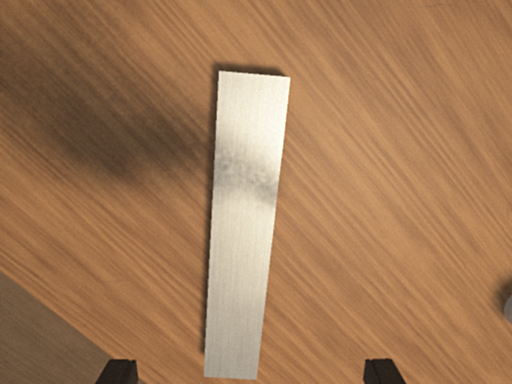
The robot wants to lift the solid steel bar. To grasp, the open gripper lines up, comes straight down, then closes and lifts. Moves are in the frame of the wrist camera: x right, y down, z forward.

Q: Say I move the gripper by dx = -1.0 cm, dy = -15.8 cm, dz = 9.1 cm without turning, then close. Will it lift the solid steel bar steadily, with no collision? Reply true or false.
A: false
